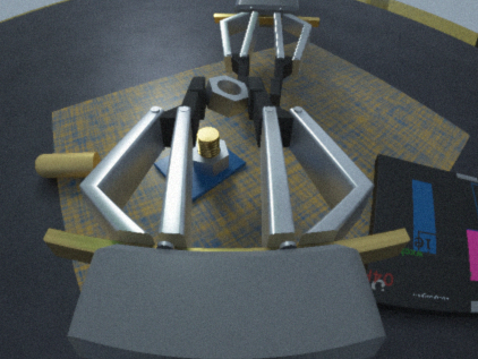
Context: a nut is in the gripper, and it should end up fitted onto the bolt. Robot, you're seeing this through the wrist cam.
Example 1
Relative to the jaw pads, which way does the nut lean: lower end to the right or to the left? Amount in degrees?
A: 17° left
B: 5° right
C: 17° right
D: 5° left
A
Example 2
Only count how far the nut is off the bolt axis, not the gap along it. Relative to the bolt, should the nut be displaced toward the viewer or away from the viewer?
Toward the viewer
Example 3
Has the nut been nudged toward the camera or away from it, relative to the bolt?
Away from it
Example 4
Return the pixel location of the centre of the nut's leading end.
(223, 103)
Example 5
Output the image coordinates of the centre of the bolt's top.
(208, 134)
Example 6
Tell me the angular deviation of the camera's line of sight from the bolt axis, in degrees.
49
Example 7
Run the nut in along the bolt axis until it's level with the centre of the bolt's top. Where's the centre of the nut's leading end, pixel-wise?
(223, 124)
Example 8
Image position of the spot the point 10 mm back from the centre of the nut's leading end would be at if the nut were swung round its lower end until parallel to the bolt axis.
(223, 91)
